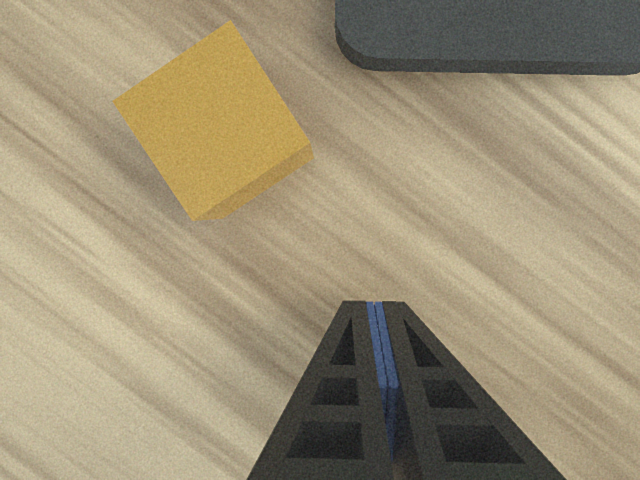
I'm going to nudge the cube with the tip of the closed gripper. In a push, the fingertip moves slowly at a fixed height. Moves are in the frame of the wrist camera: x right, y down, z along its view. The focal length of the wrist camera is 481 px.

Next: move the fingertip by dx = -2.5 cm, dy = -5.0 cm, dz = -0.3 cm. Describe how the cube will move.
It slides, and turns counterclockwise by about 45° (seen from above).

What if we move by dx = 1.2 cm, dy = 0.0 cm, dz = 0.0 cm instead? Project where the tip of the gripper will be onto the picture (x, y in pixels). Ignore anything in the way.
(428, 335)
